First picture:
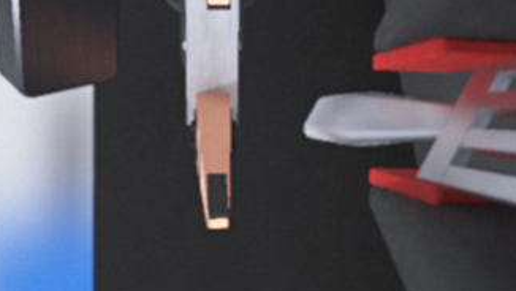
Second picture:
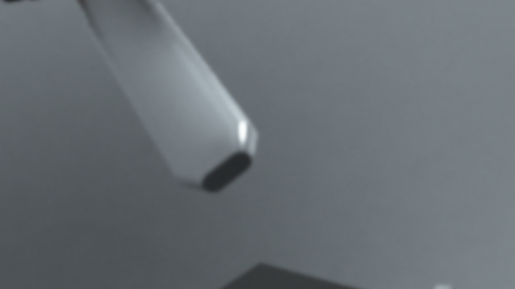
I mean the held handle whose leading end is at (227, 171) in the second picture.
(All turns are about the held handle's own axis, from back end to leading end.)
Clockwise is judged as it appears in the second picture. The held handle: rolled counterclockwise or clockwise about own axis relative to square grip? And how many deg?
counterclockwise, 28 degrees
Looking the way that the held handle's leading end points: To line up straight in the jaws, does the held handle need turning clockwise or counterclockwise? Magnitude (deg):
counterclockwise, 28 degrees
